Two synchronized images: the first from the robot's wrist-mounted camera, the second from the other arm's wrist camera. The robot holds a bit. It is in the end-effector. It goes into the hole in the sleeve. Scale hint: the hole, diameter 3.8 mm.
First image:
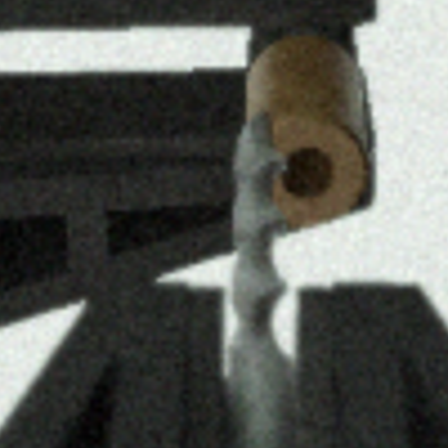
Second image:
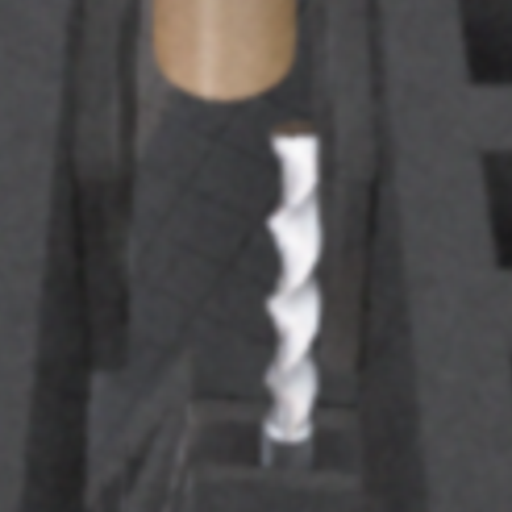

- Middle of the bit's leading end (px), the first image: (260, 134)
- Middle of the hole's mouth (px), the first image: (307, 173)
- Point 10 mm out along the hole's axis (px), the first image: (310, 237)
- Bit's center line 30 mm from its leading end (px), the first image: (260, 356)
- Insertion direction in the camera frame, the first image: [-0.01, -0.52, 0.85]
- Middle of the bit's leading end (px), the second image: (298, 130)
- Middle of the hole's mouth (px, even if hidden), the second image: (224, 49)
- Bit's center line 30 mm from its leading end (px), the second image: (289, 408)
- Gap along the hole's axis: 4 mm
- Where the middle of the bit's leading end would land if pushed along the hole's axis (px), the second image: (300, 88)
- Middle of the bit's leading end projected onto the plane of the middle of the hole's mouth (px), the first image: (260, 111)

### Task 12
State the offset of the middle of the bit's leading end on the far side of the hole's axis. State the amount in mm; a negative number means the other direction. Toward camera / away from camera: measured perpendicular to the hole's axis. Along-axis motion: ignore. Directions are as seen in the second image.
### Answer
-3

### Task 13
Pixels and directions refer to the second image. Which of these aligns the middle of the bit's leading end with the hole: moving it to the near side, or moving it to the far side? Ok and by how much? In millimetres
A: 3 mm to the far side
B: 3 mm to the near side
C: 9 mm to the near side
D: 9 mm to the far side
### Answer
A

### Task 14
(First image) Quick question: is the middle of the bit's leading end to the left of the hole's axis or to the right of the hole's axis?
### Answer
Left

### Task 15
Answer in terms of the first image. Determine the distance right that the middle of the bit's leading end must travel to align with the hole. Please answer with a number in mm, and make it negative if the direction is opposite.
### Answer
3
